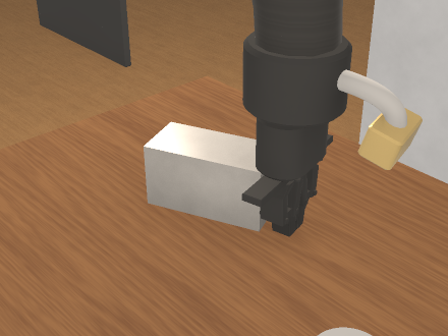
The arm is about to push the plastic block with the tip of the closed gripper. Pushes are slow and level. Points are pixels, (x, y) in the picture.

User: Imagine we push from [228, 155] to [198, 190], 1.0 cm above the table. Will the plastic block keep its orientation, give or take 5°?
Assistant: No
